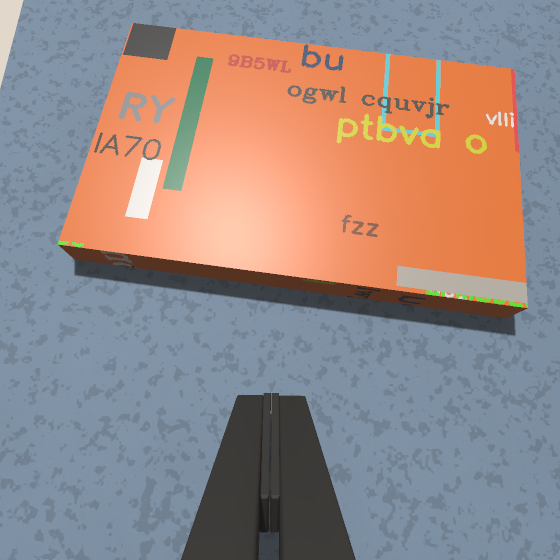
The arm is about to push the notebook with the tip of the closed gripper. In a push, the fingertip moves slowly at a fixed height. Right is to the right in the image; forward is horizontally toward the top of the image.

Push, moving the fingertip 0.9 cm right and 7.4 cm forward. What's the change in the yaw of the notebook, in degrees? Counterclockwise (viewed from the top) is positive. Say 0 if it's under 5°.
0

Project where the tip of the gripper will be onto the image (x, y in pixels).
(297, 186)

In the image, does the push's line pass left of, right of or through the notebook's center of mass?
Through it

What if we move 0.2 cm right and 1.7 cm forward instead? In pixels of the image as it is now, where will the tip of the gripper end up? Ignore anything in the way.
(278, 348)

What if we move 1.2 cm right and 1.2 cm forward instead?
(311, 366)
